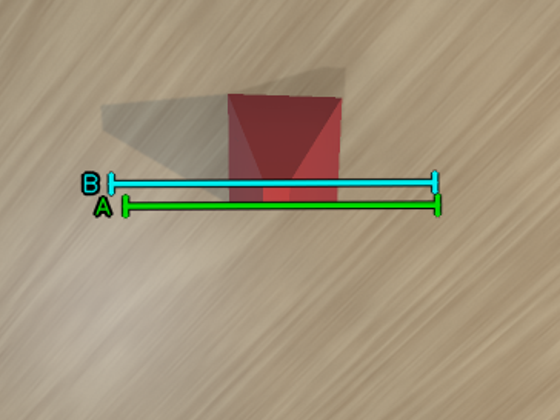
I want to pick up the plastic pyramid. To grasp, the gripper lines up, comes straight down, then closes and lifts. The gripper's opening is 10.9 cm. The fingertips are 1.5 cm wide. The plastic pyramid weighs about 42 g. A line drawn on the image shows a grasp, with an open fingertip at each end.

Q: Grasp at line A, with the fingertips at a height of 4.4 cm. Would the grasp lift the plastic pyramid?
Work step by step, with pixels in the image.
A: Open fingertips: (125, 206) and (437, 204)
Way in: clear.
The fingers overlap it by 1.5 cm from their tips.
Width at the pads: 1.7 cm
Once gripped, the pads press on it about 15° from head-on.
Weight: about 42 g
Center of mass: (281, 163), 0.5 cm horizontally from the middle of where it's gripped
The pads can hold that.
Answer: Yes
